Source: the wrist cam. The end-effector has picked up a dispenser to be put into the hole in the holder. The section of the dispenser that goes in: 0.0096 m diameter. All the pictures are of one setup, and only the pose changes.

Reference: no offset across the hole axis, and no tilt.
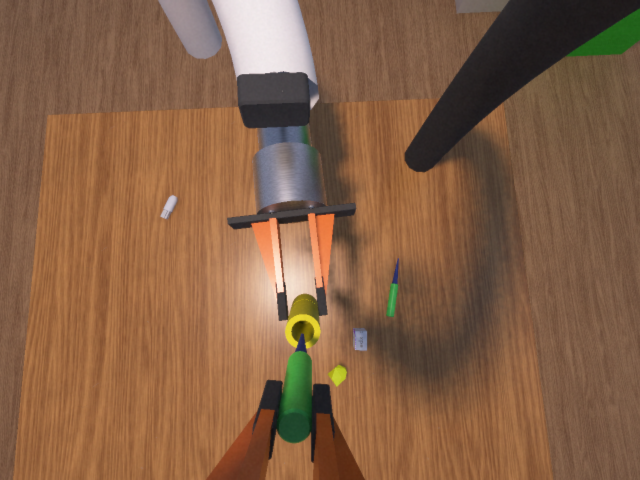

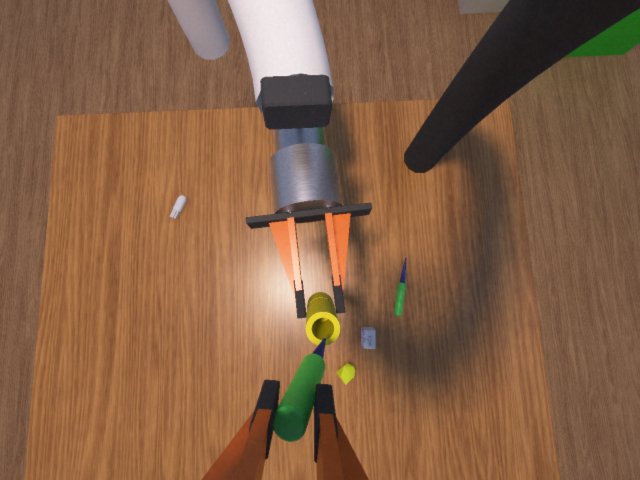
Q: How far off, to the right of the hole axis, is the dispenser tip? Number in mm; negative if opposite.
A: 0
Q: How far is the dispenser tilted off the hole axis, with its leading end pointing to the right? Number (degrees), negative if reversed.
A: 10
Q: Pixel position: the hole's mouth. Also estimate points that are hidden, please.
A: (322, 328)
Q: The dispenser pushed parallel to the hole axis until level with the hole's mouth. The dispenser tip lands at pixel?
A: (323, 333)
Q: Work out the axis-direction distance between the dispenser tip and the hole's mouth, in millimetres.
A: 12

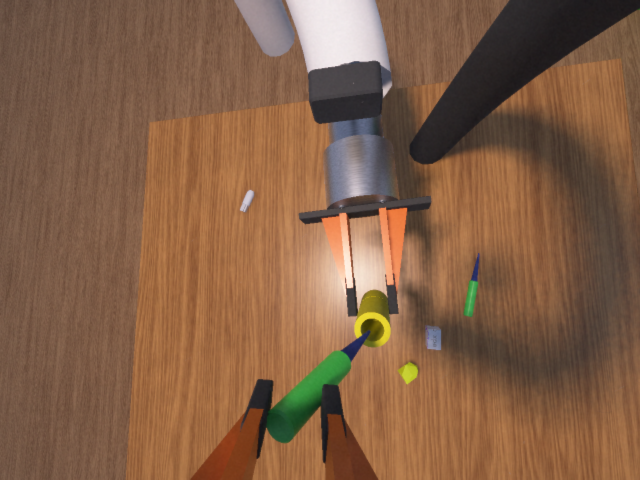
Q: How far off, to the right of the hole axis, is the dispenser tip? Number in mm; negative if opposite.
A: -2
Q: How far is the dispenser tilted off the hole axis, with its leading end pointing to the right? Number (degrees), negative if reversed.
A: 17
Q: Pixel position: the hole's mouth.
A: (372, 329)
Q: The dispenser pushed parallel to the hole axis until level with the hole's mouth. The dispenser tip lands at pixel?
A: (370, 325)
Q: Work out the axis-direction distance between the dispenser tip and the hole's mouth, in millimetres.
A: 12

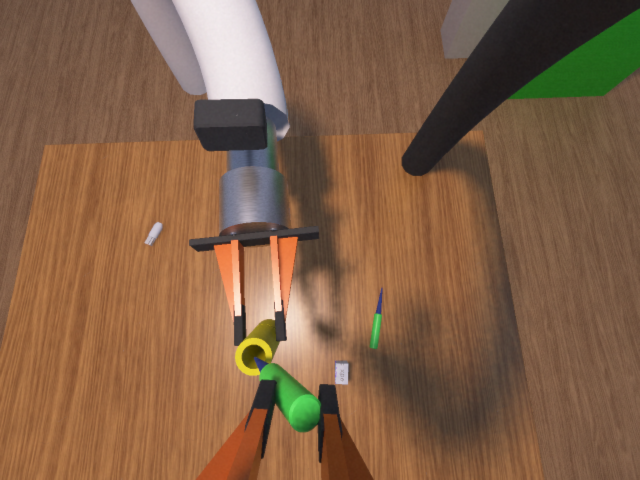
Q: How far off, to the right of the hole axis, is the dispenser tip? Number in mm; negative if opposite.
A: 2
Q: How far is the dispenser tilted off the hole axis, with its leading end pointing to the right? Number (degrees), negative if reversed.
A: -21
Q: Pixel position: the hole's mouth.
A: (253, 356)
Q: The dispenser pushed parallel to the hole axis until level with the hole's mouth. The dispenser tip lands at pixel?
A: (256, 356)
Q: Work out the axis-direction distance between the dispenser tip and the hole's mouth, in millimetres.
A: 3

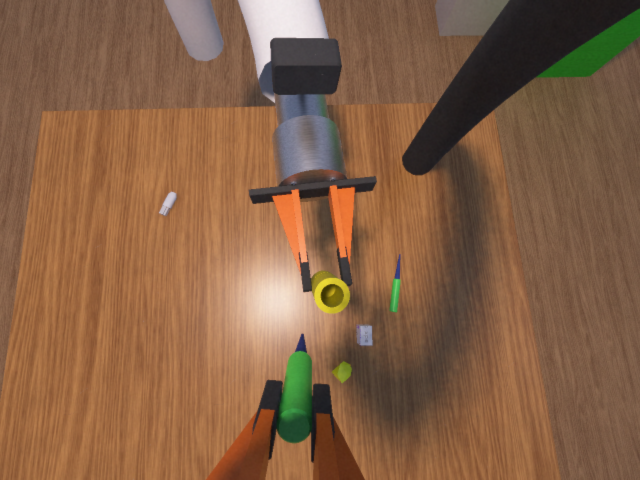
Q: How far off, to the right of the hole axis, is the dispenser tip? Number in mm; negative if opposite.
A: -21
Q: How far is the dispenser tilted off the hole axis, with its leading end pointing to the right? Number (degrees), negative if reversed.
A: 3
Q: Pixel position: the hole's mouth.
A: (332, 295)
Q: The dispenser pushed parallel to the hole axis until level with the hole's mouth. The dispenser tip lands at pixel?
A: (302, 334)
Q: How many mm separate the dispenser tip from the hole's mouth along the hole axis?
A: Unclear when looking along the axis: probably 0 to 18 mm. A look from the side would settle it.

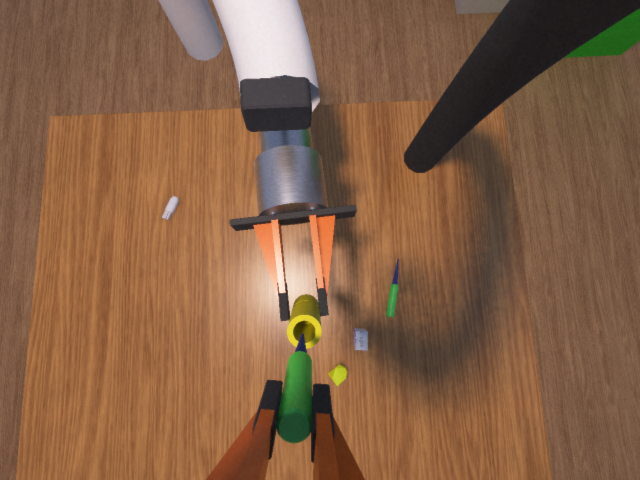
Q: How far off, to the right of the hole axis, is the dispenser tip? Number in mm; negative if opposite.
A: -1
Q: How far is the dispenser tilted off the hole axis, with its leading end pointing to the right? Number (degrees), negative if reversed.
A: 0
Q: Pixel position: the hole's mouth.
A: (304, 331)
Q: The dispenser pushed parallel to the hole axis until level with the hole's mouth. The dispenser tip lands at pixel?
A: (302, 330)
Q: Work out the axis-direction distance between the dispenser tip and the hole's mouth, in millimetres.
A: 10
